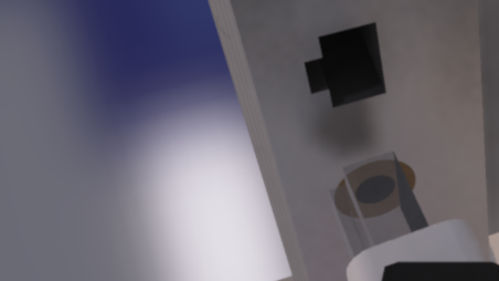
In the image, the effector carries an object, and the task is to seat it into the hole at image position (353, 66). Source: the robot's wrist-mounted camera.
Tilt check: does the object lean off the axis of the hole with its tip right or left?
Left

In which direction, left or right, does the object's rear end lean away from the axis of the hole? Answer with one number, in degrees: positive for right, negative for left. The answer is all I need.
2.9

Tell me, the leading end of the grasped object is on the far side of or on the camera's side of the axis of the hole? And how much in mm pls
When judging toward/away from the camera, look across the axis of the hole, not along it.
16 mm to the far side

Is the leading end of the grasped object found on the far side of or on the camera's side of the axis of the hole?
Far side

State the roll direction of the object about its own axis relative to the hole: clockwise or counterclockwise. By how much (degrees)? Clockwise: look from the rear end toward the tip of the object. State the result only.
0.9° clockwise

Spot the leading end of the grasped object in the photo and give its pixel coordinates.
(372, 187)

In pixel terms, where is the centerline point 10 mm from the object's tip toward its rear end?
(397, 246)

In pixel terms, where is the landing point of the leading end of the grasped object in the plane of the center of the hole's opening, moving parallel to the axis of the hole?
(361, 156)

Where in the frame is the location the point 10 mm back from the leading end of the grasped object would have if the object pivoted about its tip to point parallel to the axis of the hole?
(393, 247)
